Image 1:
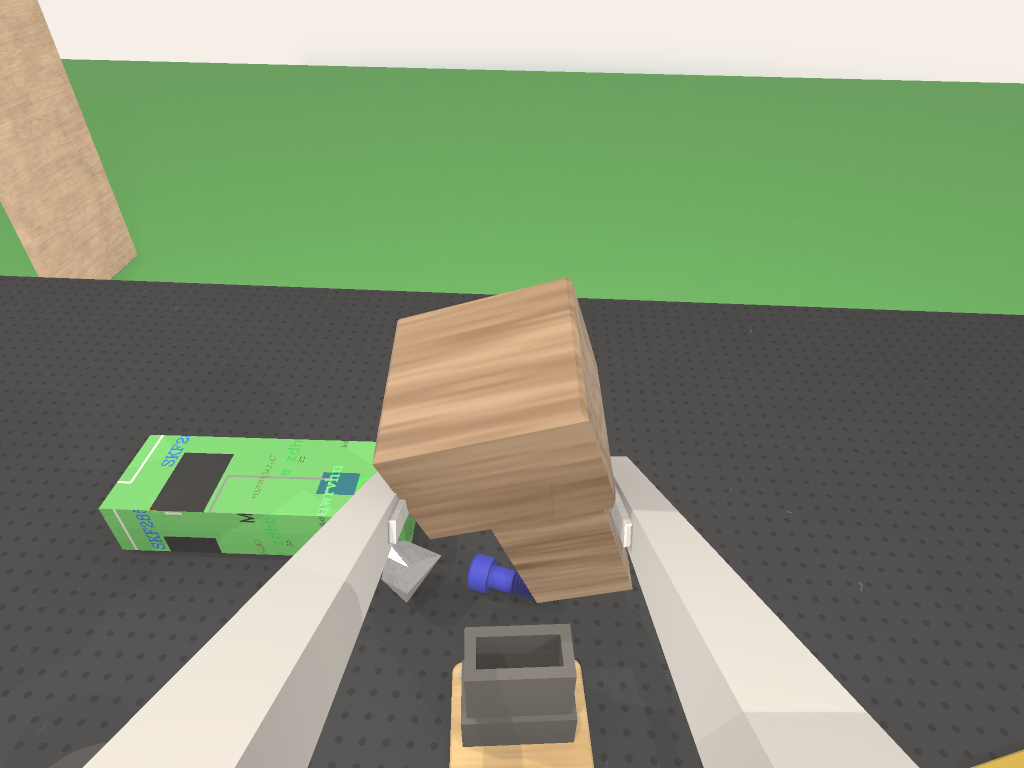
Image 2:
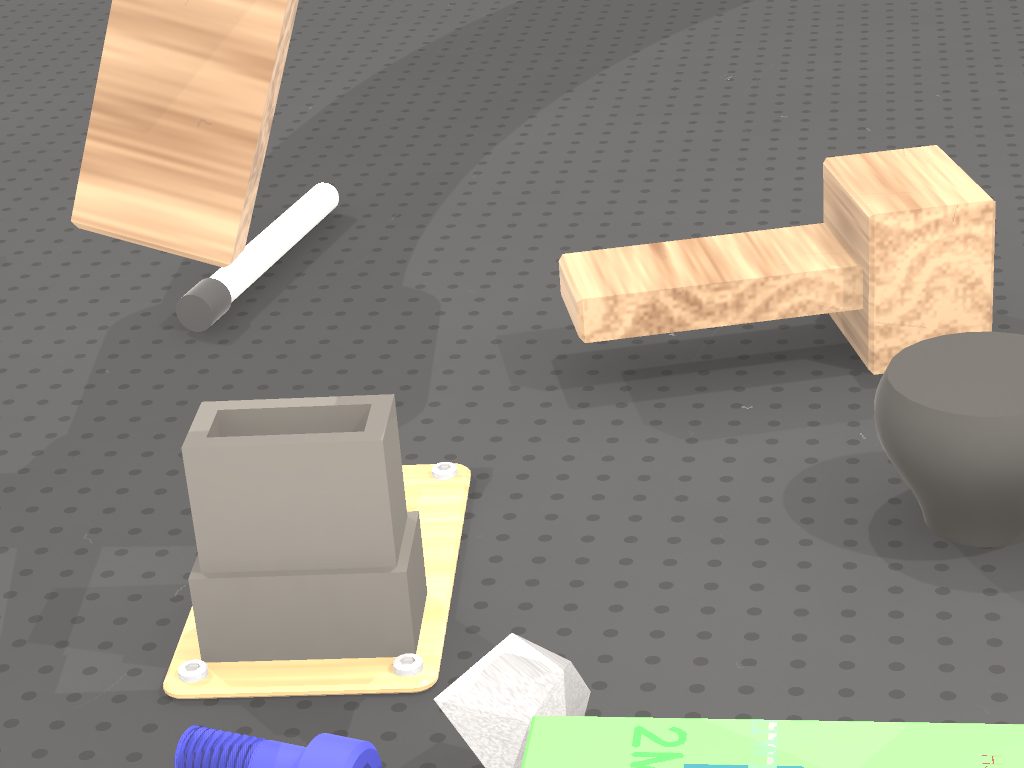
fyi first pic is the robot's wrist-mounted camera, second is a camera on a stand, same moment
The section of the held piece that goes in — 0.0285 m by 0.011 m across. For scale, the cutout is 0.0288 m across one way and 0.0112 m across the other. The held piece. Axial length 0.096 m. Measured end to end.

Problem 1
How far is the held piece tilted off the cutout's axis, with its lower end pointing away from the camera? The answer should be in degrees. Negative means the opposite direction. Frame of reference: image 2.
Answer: -2

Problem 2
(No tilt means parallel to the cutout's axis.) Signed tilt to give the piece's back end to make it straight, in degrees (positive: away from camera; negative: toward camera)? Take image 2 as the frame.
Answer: -2°

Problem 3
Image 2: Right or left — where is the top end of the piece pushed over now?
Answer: It is pushed over to the right.

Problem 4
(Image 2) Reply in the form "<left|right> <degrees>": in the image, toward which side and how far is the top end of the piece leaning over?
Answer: right 19

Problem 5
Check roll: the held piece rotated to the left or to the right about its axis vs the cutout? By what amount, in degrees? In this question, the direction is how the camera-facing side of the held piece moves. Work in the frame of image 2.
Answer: 3 degrees left

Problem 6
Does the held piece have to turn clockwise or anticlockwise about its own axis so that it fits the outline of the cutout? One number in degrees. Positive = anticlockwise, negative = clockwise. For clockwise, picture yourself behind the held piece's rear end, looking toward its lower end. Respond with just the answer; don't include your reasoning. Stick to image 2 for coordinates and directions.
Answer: 3
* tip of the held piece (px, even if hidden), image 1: (583, 580)
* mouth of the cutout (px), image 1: (519, 651)
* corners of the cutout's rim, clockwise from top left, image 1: (475, 637), (560, 634), (563, 666), (475, 669)
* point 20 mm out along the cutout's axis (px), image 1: (520, 618)
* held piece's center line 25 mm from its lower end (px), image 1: (563, 539)
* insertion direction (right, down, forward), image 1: [-0.01, 0.78, 0.62]
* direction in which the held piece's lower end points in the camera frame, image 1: [0.29, 0.66, 0.69]
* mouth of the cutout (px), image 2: (289, 420)
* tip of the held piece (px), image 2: (157, 241)
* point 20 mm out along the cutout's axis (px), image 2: (276, 320)
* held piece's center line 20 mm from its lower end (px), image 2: (179, 132)
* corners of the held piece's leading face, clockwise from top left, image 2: (78, 228), (92, 216), (235, 255), (223, 267)
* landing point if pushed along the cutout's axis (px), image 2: (186, 428)
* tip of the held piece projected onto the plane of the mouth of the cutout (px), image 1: (574, 644)

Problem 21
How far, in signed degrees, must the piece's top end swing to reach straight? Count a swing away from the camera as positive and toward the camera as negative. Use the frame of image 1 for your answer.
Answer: +10°
